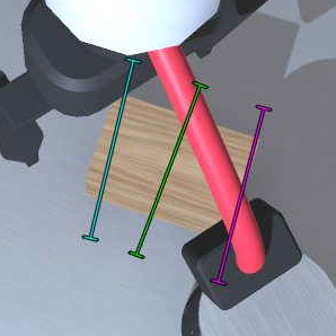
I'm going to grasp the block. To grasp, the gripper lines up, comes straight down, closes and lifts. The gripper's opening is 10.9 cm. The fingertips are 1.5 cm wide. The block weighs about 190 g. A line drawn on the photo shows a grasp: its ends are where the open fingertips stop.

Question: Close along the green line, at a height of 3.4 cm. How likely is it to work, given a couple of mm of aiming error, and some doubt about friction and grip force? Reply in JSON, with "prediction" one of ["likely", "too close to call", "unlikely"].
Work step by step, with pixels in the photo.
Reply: Open fingertips: (136, 254) and (200, 85)
Way in: clear.
The fingers overlap it by 3.8 cm from their tips.
Width at the pads: 5.0 cm
Once gripped, the pads press on it head-on.
Weight: about 190 g
Center of mass: (168, 168), 0.1 cm horizontally from the middle of where it's gripped
The pads can hold that.
Answer: {"prediction": "likely"}
